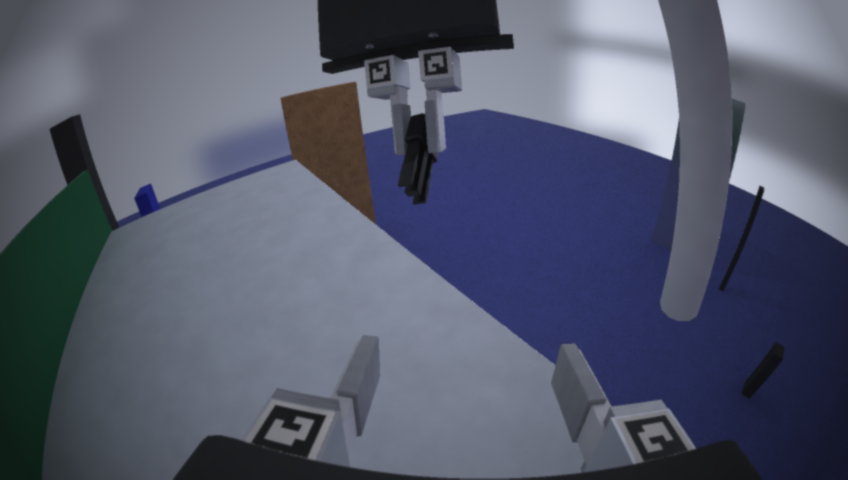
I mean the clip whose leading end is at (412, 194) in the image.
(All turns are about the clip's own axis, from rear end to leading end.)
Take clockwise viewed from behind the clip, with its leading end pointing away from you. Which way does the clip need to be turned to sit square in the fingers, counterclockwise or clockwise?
Counterclockwise
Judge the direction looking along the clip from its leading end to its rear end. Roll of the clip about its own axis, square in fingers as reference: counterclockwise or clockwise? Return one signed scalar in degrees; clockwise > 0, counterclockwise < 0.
-11
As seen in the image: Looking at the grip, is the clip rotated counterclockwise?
Yes
